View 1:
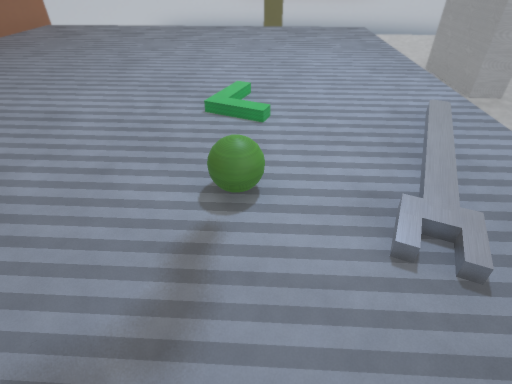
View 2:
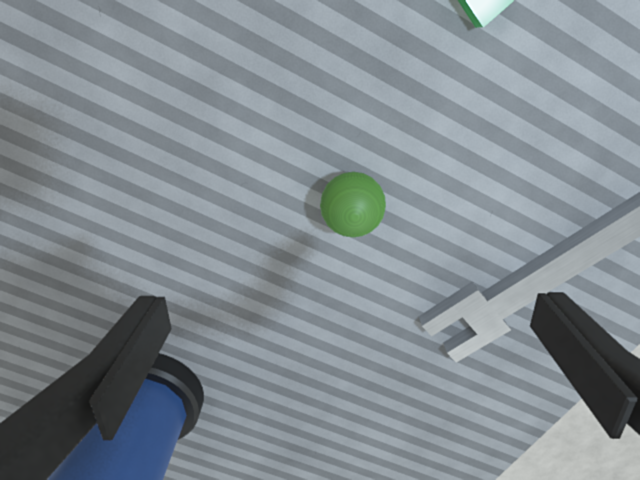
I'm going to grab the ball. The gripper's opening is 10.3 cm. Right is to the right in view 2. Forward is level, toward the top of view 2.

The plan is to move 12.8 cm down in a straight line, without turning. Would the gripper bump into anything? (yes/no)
no
